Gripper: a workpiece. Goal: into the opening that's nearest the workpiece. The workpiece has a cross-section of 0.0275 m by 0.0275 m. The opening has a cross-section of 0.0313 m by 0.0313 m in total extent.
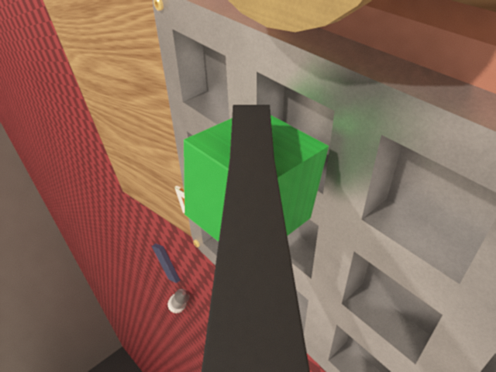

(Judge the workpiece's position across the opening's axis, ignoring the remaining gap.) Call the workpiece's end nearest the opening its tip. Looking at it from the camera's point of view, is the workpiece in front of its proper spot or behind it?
behind
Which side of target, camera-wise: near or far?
Far.
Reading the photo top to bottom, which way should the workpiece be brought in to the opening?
Toward the top
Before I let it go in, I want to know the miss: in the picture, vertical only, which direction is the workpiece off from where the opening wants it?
Down
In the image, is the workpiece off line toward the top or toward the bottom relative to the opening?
Toward the bottom
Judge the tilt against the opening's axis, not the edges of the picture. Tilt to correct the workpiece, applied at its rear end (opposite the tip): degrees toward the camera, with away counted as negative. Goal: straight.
-8°
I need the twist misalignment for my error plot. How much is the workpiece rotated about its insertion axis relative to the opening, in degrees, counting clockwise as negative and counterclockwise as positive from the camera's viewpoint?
-2°
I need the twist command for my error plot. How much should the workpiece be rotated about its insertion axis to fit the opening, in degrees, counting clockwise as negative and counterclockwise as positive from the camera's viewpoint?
2°
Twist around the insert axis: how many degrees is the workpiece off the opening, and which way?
2°, clockwise
